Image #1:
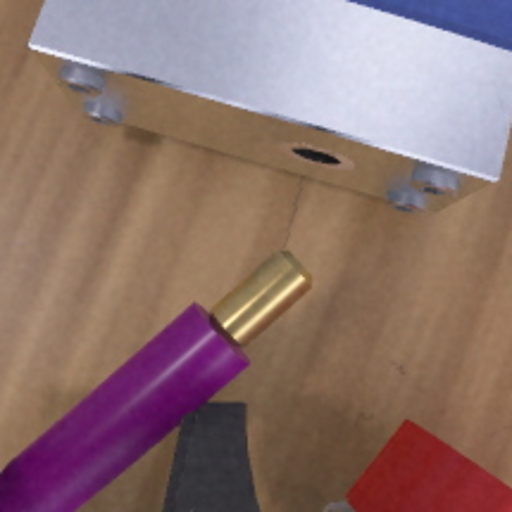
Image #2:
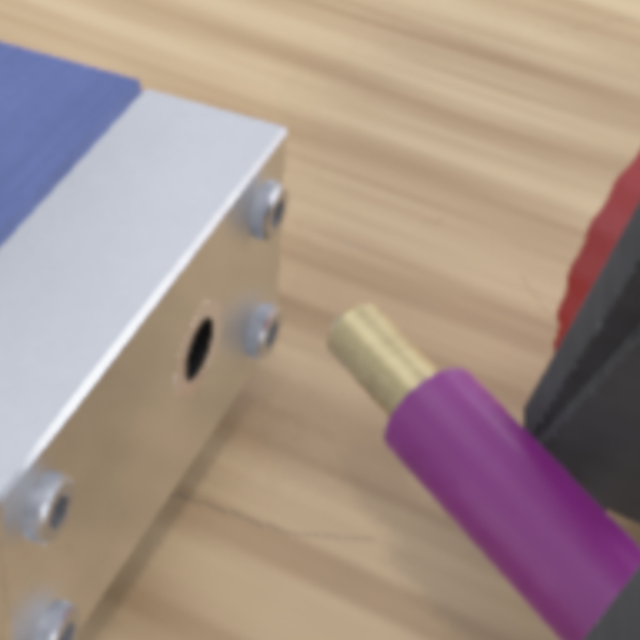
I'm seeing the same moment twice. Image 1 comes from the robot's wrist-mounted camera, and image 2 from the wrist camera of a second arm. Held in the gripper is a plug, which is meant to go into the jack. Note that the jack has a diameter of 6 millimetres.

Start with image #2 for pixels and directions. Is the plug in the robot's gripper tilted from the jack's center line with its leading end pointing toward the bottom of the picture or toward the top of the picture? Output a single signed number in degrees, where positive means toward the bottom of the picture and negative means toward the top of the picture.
-25
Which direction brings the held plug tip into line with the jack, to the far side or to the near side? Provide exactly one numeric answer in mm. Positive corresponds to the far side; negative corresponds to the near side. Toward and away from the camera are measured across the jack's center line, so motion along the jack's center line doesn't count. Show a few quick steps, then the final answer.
Image #2: leading end at [348, 323], jack at [198, 349]
Image #1: leading end at [300, 263], jack at [316, 156]
Let g be the gap along the axis, d the offset away from image #2's camera, and s the offset downward in image #2
s ≈ -6.0 mm
In image #2 it looks 11.2 mm out along the axis: 0.95 g + 0.31 d + 0.01 s = 11.2
In image #1 it looks 1.4 mm across the axis (right is positive): 0.69 d - 0.73 s = 1.4
Solving: g = 13.3 mm, d = -4.3 mm
Final answer: +4.3
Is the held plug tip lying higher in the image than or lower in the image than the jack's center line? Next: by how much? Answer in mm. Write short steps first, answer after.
Leading end at [348, 323], jack at [198, 349]
Gap along the axis ≈ 13.2 mm
Pushed straight in, it lands at [205, 278]
Its miss has a component of 69.3 px toward the top of the picture
Scale that way ≈ 11.48 px/mm
Offset = 69.3 / 11.48 = 6.0 mm
Final answer: higher, 6.0 mm
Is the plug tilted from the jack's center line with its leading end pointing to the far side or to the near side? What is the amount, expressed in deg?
far side, 21°
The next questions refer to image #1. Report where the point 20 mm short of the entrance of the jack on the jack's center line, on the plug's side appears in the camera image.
[269, 322]
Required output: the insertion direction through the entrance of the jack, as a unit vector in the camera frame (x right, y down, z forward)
[0.27, -0.94, 0.21]
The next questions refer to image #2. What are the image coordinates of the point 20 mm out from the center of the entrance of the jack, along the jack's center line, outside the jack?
[412, 420]
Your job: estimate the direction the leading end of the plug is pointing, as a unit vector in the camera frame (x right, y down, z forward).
[-0.52, -0.59, 0.62]
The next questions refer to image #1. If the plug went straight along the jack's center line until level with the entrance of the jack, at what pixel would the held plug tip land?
[333, 145]
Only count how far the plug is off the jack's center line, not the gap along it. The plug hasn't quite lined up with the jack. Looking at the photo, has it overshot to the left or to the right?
It has overshot to the right.
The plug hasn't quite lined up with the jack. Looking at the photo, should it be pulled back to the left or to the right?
It should be pulled back to the left.
